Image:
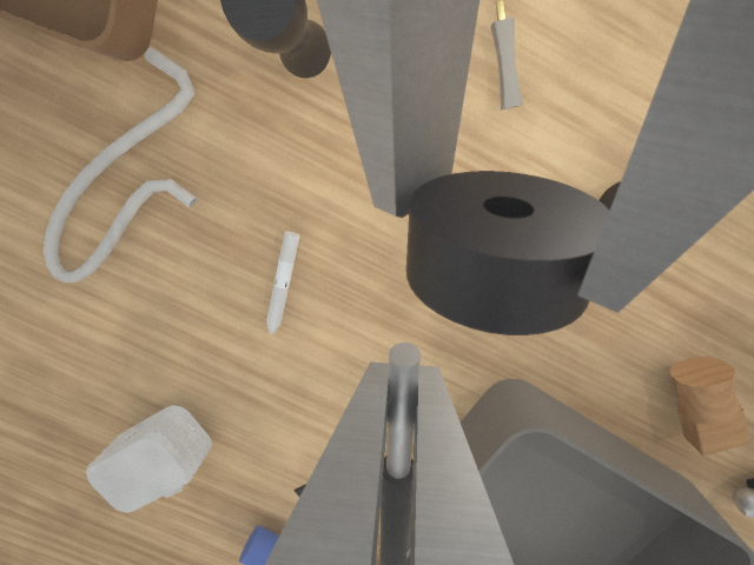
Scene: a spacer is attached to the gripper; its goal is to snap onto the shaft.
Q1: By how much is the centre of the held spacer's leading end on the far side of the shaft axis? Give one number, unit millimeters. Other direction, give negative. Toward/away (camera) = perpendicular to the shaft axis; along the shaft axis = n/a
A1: -3.1
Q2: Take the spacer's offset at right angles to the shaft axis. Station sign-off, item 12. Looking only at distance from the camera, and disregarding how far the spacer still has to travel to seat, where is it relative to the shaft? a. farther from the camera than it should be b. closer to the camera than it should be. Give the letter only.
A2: b
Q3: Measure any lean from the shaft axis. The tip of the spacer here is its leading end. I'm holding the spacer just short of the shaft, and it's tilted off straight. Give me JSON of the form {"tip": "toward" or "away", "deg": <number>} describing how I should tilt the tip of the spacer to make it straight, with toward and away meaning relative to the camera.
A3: {"tip": "away", "deg": 3}
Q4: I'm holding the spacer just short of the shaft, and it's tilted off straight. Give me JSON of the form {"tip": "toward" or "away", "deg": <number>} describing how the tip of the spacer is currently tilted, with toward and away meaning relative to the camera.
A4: {"tip": "toward", "deg": 3}
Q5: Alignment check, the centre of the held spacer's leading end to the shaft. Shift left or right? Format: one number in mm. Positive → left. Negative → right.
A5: +16.2
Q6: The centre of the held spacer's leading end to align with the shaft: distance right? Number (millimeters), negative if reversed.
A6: -16.2
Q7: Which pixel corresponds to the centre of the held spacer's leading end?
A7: (493, 275)
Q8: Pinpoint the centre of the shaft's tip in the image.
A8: (404, 354)
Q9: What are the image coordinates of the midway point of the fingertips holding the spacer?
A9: (500, 235)
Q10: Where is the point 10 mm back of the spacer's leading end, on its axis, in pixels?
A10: (503, 228)
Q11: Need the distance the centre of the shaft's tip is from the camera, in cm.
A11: 10.2 cm
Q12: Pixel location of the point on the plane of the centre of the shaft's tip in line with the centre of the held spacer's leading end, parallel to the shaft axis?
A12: (471, 375)
